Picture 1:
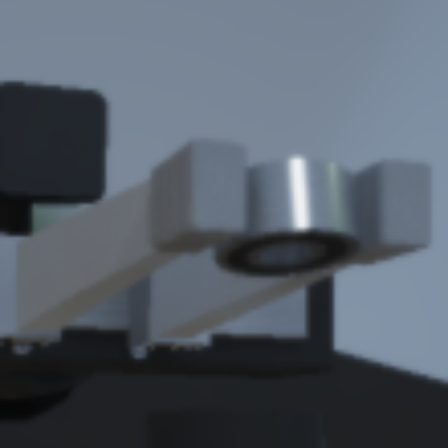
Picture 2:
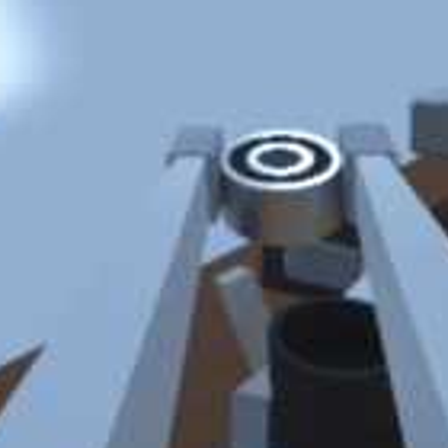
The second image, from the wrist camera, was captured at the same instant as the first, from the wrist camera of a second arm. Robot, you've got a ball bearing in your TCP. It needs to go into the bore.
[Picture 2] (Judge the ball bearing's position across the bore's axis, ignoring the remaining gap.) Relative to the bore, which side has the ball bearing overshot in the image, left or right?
Left
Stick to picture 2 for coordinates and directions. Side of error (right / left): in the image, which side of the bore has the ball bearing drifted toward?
Left
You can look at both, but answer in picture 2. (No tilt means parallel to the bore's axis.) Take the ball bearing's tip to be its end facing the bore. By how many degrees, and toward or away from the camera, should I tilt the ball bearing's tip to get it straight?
7.6 degrees, toward the camera.
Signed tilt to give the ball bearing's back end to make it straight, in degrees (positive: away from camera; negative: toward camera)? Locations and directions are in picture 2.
+7.6°
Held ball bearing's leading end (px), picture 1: [286, 254]
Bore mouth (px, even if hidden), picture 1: [231, 414]
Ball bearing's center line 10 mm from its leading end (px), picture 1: [281, 196]
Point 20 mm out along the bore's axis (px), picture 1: [230, 287]
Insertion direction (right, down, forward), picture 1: [0.00, 1.00, -0.06]
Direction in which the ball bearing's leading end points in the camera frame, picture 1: [0.04, 0.98, -0.19]
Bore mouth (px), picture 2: [338, 332]
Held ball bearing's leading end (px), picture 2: [281, 211]
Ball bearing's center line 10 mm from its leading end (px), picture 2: [280, 164]
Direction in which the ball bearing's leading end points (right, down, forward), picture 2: [0.08, 0.95, 0.32]
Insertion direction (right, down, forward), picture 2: [0.06, 0.98, 0.19]
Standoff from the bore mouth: 26.1 mm
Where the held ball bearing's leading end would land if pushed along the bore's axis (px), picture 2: [286, 333]
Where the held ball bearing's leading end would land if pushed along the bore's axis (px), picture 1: [287, 415]
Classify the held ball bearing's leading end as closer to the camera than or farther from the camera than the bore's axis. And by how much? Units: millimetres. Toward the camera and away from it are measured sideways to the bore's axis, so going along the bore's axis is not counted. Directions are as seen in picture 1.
Farther, 5.3 mm
